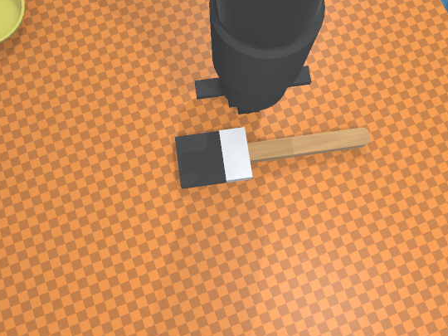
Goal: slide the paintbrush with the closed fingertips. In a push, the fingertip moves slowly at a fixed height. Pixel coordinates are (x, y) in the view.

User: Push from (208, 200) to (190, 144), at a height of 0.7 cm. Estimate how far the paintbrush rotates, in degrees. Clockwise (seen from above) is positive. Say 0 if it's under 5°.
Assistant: 25
